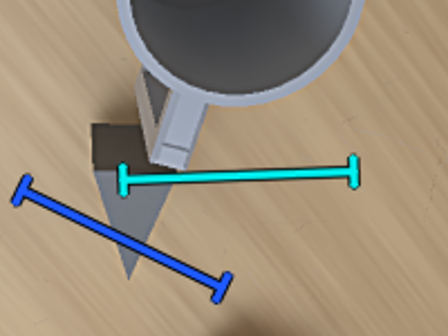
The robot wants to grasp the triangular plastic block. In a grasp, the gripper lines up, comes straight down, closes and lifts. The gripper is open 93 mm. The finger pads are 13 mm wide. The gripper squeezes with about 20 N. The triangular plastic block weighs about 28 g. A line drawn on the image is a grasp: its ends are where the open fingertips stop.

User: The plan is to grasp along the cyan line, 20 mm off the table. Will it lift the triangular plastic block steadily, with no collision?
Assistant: No
